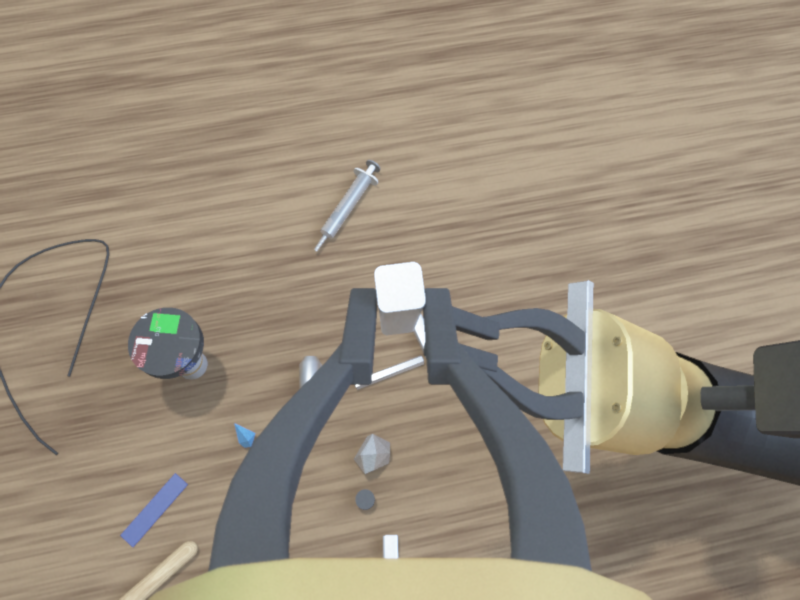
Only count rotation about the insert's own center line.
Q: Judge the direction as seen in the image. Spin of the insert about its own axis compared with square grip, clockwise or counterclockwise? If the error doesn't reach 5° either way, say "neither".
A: Counterclockwise

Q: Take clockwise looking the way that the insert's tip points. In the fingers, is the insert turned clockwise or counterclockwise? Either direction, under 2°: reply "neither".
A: Counterclockwise

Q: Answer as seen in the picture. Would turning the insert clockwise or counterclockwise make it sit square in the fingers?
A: Clockwise
